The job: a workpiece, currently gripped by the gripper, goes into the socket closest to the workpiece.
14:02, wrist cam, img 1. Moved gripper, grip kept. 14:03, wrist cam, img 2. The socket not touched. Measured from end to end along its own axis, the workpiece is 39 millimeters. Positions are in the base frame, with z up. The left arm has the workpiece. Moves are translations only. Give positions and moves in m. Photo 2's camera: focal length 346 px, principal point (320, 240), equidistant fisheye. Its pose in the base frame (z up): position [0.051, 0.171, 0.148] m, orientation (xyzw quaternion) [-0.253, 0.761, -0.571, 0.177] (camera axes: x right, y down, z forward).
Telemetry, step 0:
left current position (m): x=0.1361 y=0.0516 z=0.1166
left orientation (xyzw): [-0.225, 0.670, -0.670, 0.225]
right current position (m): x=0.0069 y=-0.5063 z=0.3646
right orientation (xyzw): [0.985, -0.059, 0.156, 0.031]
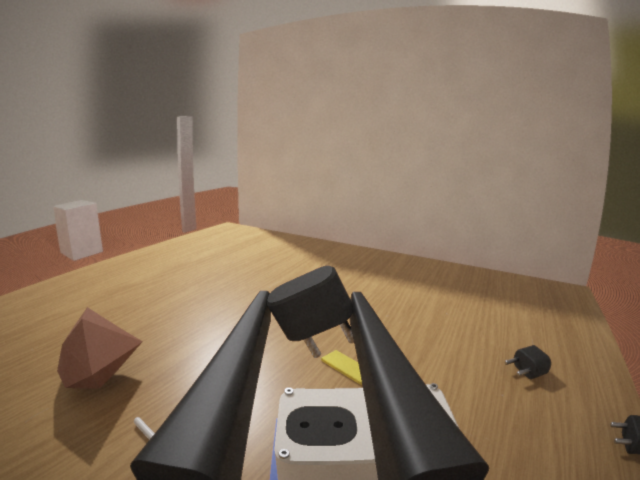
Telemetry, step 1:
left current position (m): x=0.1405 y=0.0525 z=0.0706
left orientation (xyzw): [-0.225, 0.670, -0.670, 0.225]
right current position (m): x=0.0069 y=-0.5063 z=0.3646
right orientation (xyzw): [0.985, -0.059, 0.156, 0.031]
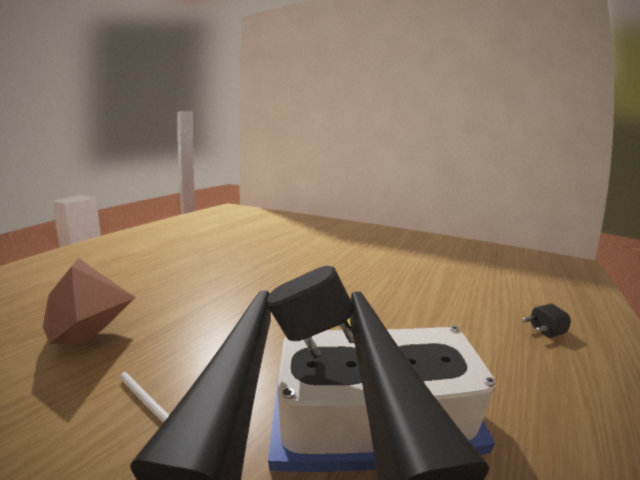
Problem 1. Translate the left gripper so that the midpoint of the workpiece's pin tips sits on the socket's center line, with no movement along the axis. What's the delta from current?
x=-0.0011 y=0.0041 z=0.0000
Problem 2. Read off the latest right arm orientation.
[0.985, -0.059, 0.156, 0.031]
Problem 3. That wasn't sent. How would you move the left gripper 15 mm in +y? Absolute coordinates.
x=0.1405 y=0.0675 z=0.0706
